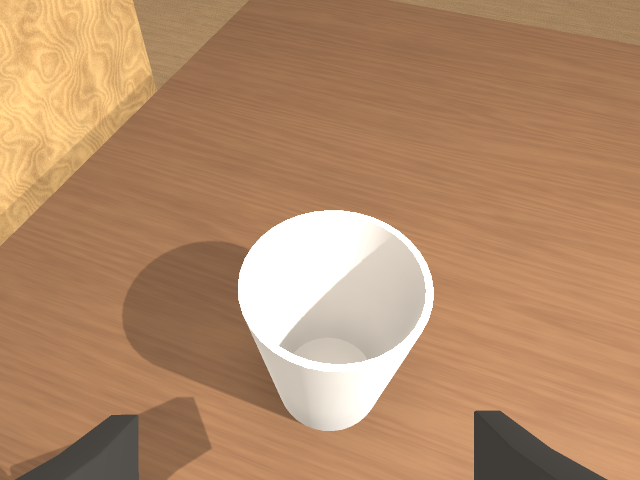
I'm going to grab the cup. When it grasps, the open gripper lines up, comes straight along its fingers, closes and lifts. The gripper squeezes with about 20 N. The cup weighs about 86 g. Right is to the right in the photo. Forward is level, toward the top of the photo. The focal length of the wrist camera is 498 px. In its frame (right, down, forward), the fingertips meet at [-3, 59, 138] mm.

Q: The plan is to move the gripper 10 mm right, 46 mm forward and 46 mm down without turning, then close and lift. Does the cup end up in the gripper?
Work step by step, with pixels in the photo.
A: Open fingertips: [219, 373] and [447, 371]
Their height above the table: 100 mm
Way in: clear.
The fingers overlap it by 6 mm from their tips.
They meet a corner or a slope.
That's too steep for friction to hold.
Answer: No

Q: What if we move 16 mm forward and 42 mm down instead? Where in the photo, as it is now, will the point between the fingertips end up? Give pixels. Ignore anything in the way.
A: [308, 443]

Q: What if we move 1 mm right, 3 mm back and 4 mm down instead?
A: [312, 468]

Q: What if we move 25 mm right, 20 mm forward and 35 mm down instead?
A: [380, 425]
